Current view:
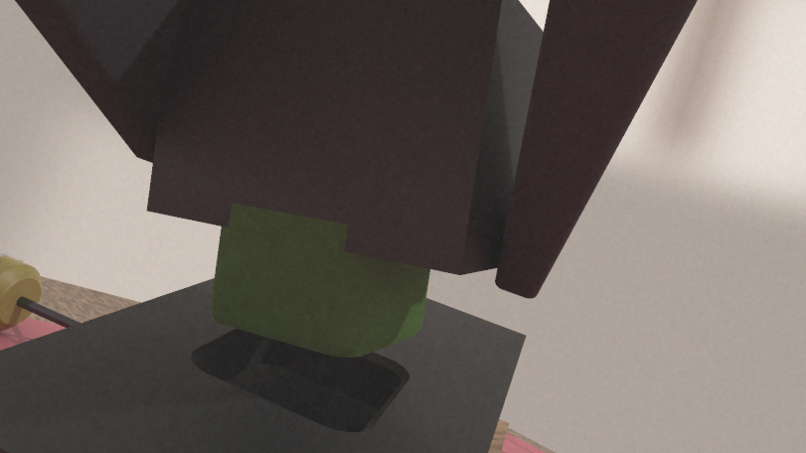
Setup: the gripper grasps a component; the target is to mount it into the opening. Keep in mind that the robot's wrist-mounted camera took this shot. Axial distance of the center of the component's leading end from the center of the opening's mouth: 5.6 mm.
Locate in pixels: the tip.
[319, 326]

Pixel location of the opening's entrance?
[308, 365]

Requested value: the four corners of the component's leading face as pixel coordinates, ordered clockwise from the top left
[203, 319], [299, 301], [422, 333], [348, 361]

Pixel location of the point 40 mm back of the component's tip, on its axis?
[363, 19]

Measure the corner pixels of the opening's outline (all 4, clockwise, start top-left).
[187, 359], [274, 314], [408, 369], [355, 434]

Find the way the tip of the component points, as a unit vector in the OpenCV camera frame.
[-0.15, 0.99, 0.04]

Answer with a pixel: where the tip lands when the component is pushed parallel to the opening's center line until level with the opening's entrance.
[308, 364]

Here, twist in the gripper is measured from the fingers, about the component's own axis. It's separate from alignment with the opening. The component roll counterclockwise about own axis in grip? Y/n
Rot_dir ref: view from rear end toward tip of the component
No

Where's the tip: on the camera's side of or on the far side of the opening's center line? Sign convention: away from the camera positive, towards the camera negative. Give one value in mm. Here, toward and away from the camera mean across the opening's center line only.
0

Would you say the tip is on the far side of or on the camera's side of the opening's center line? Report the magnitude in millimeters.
0 mm

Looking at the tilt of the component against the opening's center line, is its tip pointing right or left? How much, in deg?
Right, 8 degrees

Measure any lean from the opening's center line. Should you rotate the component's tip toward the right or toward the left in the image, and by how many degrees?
Toward the left, 8°

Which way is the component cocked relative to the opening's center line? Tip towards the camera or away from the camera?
Towards

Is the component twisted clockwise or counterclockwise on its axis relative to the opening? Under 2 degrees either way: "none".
Clockwise

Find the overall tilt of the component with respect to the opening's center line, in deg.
11 degrees
